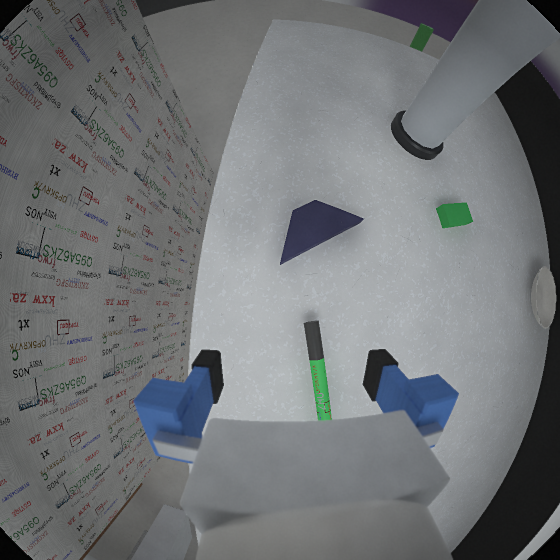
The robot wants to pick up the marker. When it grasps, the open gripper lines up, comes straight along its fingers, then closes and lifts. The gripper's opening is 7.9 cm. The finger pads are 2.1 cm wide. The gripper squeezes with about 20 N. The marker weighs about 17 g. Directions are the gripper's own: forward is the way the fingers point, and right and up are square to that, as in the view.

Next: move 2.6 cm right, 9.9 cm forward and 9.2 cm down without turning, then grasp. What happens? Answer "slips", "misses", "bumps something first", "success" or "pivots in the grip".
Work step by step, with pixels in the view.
Open fingertips: (272, 394) and (344, 392)
Their height above the table: 0.9 cm
Way in: clear.
The fingers overlap it by 1.0 cm from their tips.
Width at the pads: 1.5 cm
Once gripped, the pads press on it head-on.
Weight: about 17 g
Center of mass: (320, 383)
The pads can hold that.
Answer: success

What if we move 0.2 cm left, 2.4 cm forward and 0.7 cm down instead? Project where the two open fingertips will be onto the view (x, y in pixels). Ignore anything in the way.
(228, 359) and (349, 359)

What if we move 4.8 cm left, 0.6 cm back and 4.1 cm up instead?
(130, 296) and (281, 300)

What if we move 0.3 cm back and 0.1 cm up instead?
(221, 369) and (367, 368)

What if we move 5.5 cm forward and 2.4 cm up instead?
(237, 301) and (343, 302)

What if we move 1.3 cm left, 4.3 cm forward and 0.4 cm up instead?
(217, 332) and (328, 334)

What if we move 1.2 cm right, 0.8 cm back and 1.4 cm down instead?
(243, 400) and (384, 394)

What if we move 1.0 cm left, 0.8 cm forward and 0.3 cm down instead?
(208, 365) and (343, 366)

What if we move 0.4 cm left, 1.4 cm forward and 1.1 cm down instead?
(223, 373) and (349, 373)
